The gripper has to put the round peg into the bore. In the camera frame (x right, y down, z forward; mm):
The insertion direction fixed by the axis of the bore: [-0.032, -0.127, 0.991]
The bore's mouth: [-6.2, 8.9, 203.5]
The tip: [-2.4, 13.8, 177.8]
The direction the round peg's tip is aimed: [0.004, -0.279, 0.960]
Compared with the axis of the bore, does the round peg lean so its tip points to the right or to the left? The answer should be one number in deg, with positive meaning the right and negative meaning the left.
2
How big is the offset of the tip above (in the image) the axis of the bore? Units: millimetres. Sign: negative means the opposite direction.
-1.5
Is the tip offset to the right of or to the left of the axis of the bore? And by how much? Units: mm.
3.0 mm right
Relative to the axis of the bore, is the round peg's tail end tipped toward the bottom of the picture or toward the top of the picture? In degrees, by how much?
9 degrees down
